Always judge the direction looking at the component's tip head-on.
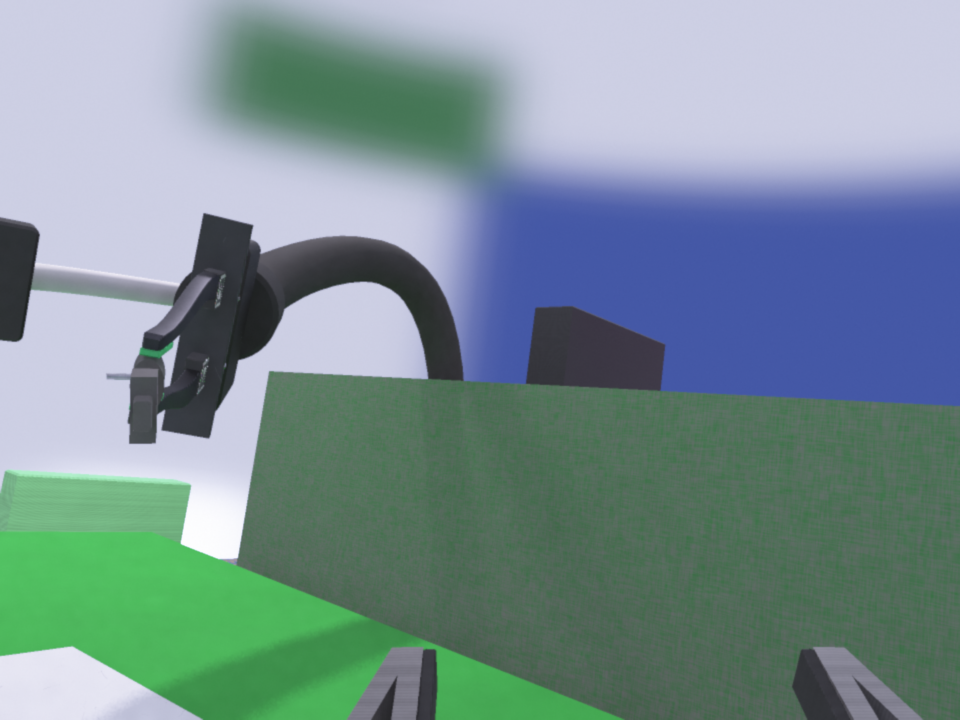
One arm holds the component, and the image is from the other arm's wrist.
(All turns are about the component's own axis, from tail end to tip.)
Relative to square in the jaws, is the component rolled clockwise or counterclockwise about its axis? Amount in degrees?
8.4° counterclockwise
